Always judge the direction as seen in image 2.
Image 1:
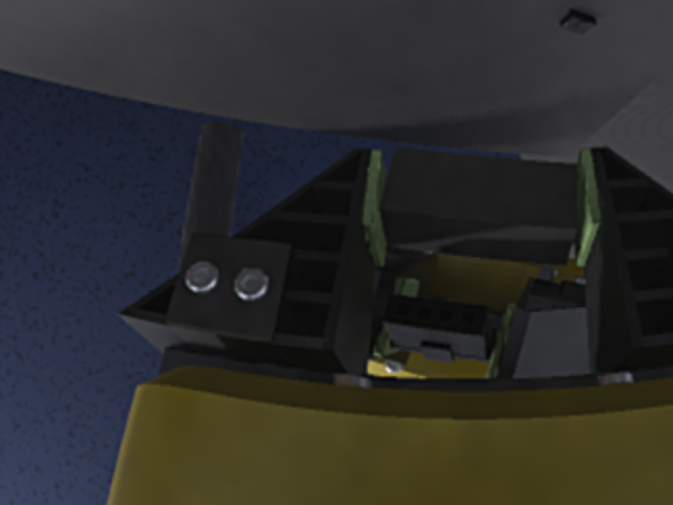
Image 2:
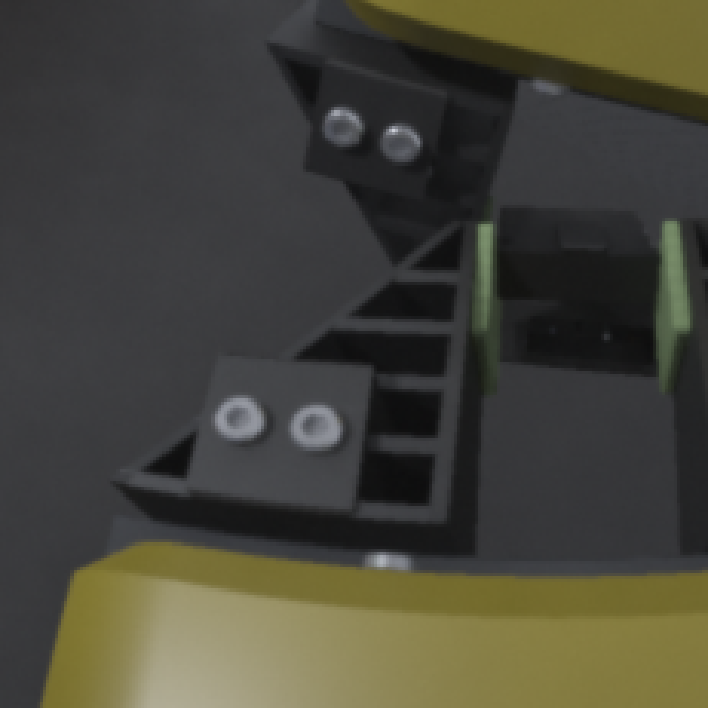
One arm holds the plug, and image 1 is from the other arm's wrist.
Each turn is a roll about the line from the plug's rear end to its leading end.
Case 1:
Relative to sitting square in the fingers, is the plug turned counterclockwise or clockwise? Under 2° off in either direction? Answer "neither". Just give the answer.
Clockwise
